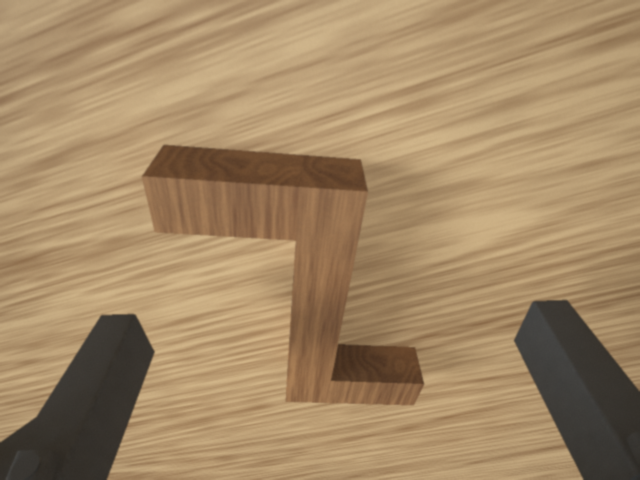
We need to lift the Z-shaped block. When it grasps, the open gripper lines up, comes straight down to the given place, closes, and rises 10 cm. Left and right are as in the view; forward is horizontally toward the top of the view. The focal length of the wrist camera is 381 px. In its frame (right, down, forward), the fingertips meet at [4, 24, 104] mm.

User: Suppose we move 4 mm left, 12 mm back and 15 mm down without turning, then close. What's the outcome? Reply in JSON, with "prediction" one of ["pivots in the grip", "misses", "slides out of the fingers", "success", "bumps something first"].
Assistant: {"prediction": "success"}

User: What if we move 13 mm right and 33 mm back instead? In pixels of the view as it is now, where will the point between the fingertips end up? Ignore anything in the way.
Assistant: [371, 391]

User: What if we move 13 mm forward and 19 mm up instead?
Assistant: [339, 360]

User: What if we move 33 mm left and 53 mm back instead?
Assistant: [239, 422]

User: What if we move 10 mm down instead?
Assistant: [332, 300]

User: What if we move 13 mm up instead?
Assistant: [336, 369]
